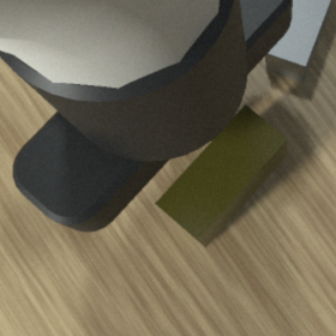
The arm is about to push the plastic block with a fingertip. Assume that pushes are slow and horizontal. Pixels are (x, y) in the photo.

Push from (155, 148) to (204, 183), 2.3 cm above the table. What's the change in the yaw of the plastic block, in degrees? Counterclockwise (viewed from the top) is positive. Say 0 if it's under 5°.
11
